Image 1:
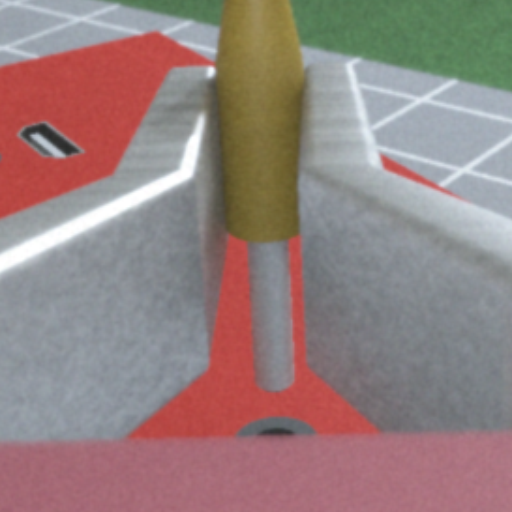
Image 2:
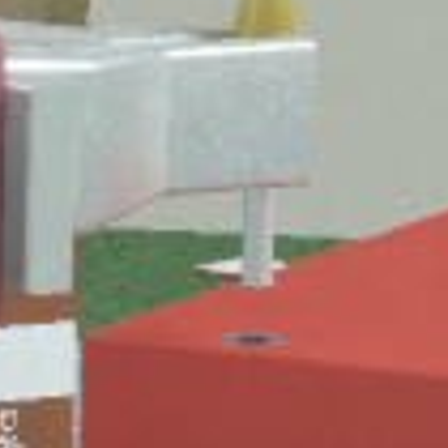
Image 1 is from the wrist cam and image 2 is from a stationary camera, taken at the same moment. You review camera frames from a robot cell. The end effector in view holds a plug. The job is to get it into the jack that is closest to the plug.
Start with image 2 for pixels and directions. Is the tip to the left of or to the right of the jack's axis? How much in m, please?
0.000 m
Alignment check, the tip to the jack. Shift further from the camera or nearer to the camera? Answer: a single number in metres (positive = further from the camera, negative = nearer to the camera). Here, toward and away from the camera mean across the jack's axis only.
0.000
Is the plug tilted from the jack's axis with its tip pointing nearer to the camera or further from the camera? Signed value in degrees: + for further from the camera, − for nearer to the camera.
0
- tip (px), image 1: (274, 384)
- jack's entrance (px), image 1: (275, 442)
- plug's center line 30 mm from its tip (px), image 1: (261, 105)
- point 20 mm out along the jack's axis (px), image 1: (266, 268)
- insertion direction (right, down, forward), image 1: [0.03, 0.93, 0.37]
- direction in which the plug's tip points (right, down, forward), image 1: [0.03, 0.93, 0.37]
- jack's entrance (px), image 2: (252, 340)
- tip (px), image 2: (256, 288)
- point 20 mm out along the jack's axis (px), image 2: (257, 186)
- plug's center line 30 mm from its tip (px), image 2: (264, 57)
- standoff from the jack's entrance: 0.007 m
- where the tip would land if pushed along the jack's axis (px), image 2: (254, 340)
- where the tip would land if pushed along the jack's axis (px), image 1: (277, 440)
